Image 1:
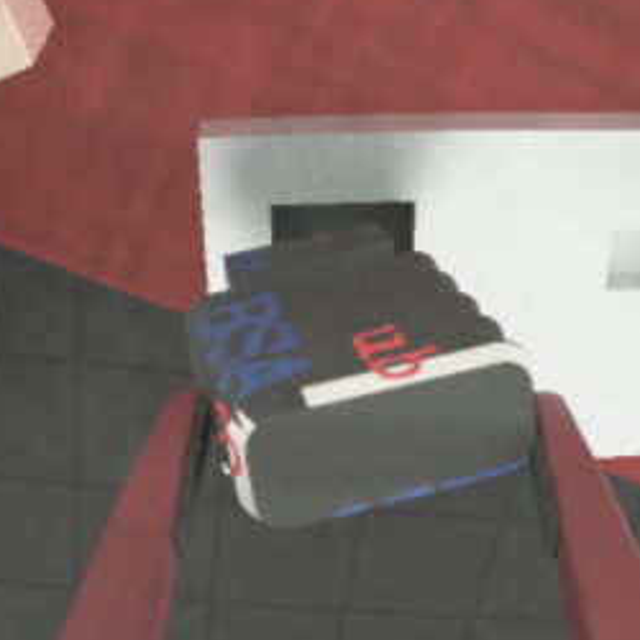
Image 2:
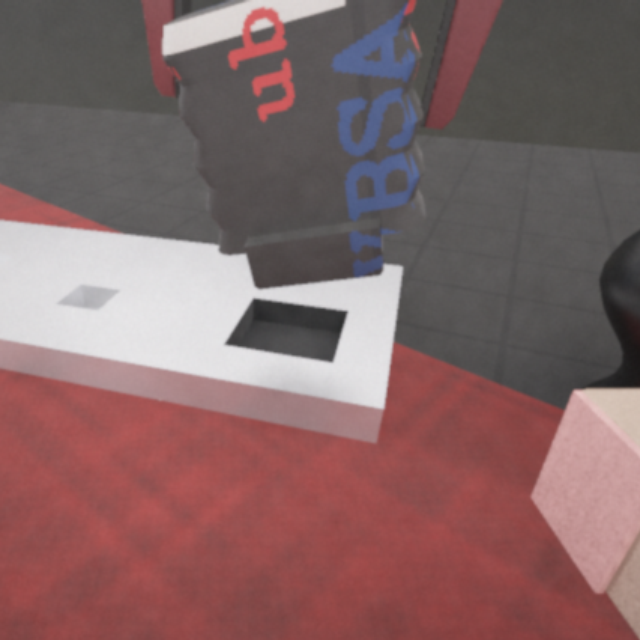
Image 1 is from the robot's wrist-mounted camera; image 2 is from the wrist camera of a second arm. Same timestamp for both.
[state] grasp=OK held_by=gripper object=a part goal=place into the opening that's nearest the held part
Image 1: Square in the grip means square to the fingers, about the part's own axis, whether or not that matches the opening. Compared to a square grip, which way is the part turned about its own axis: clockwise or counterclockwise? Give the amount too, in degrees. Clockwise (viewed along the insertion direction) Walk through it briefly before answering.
Across its leading end, its midline runs from (236, 324) to (378, 292)
Square in the fingers, that would run from (235, 316) to (378, 300)
So it's rolled about 6° counterclockwise
=> Counterclockwise, 6°

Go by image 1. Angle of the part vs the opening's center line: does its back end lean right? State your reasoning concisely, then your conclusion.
Leading end at (308, 308)
30 mm back along its center line: (362, 392)
If it were straight, that would be at (313, 420)
The difference has a component of 50.6 px right
At about 7.59 px/mm, that's 50.6 / 7.59 = 6.7 mm
Its back end leans asin(6.7 / 30) = 13° that way, so its leading end points left
=> Yes

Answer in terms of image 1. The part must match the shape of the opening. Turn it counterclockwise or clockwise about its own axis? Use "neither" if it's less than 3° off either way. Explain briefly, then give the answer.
Across its leading end, its midline runs from (236, 324) to (378, 292)
Matched to the opening, that would run from (235, 318) to (378, 298)
So it's rolled about 5° counterclockwise
=> Clockwise

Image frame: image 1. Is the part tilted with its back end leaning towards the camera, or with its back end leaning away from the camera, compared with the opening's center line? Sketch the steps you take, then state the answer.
Leading end at (308, 308)
30 mm back along its center line: (362, 392)
If it were straight, that would be at (313, 420)
The difference has a component of 20.3 px towards the camera
At about 6.23 px/mm, that's 20.3 / 6.23 = 3.3 mm
Its back end leans asin(3.3 / 30) = 6° that way, so its leading end points away from the camera
=> Towards

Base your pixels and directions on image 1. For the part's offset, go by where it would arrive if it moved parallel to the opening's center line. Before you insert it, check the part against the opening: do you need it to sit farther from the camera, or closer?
Farther

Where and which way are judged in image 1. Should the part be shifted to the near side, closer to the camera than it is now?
No
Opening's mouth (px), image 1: (343, 267)
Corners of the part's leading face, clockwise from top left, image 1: (224, 255), (370, 224), (385, 357), (247, 389)
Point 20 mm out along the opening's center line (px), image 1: (350, 326)
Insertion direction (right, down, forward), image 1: [-0.07, -0.53, 0.84]
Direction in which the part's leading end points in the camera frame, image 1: [-0.28, -0.41, 0.87]
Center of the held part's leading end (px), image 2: (322, 254)
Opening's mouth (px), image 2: (289, 327)
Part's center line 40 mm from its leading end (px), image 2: (285, 25)
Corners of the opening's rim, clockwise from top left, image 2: (253, 297), (348, 310), (333, 363), (223, 345)
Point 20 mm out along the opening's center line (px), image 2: (294, 244)
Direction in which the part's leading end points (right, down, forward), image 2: [0.25, 0.76, 0.60]
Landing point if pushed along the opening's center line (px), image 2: (313, 338)
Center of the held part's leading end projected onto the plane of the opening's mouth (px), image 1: (305, 250)
